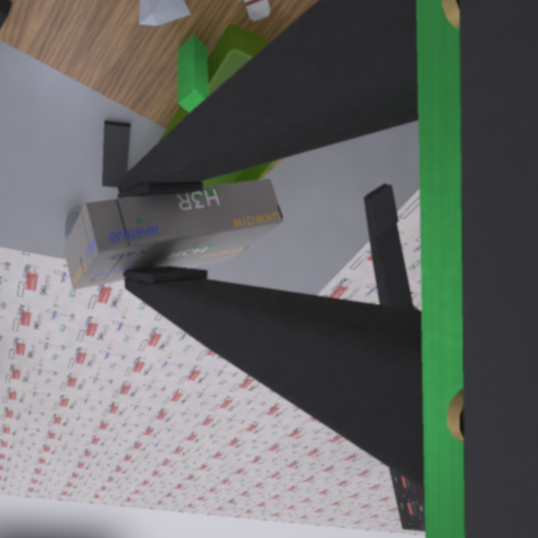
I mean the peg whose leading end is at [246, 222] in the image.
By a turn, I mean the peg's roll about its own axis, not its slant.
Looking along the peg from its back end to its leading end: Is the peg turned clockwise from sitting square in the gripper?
no

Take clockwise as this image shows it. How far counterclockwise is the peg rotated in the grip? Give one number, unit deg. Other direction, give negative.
19

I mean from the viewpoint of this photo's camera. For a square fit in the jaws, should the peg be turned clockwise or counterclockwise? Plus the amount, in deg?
clockwise, 19°

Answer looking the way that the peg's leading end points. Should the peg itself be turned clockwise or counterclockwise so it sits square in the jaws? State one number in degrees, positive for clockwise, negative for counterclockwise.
19
